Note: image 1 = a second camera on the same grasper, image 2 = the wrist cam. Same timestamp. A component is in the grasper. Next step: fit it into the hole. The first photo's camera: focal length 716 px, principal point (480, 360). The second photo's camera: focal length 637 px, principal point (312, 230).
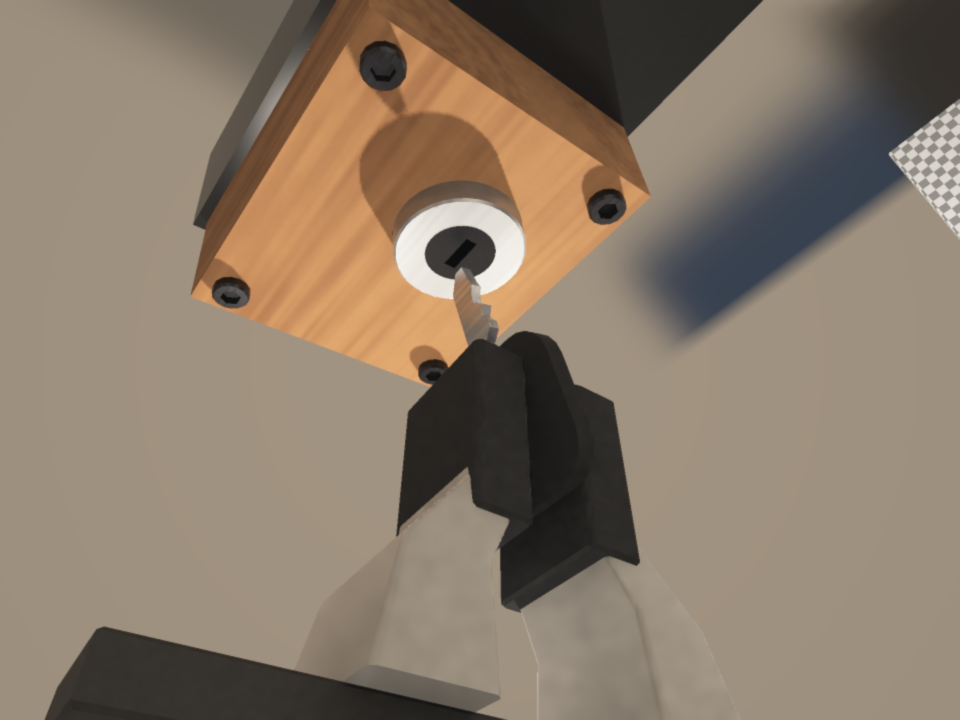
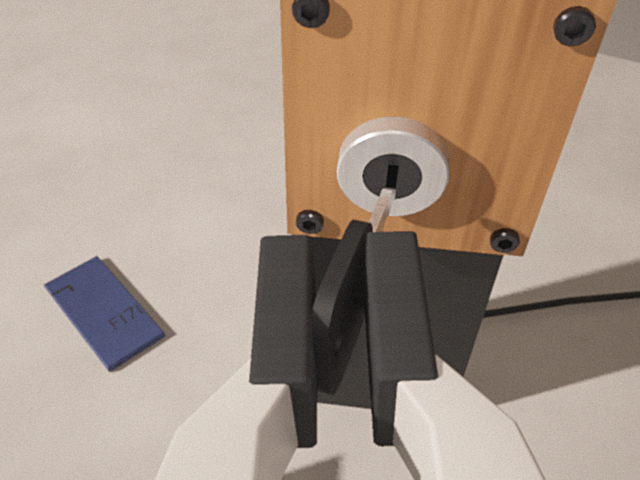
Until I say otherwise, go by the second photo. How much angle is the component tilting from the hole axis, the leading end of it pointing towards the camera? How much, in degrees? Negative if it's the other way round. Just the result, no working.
-1
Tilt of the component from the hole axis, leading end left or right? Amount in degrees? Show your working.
Leading end at (390, 192)
30 mm back along its center line: (344, 305)
If it were straight, that would be at (383, 313)
The difference has a component of 39.0 px left
At about 6.06 px/mm, that's 39.0 / 6.06 = 6.4 mm
Its rear end leans asin(6.4 / 30) = 12° that way, so its leading end points right
Answer: right, 12°
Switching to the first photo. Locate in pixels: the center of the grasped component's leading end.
(462, 271)
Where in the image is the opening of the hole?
(460, 253)
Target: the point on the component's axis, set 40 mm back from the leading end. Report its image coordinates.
(534, 493)
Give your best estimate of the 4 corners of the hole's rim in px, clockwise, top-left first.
(466, 238), (477, 244), (454, 268), (444, 263)
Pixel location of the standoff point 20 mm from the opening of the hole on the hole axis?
(470, 342)
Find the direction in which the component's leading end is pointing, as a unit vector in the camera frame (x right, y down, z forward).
[-0.26, -0.82, 0.51]
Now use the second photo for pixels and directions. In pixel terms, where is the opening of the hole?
(392, 177)
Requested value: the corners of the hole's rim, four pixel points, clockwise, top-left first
(388, 164), (399, 165), (395, 189), (385, 188)
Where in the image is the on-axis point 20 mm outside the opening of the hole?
(387, 249)
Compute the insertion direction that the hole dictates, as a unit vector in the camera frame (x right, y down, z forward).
[0.13, -0.71, 0.69]
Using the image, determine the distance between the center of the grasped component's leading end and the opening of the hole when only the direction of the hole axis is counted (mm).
4.5 mm
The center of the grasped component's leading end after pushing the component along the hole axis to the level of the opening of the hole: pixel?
(391, 177)
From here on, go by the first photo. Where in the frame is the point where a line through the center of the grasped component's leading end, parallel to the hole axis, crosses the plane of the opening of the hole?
(460, 253)
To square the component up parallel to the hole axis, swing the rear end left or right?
left
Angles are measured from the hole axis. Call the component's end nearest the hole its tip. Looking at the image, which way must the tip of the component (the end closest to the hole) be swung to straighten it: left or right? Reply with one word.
right
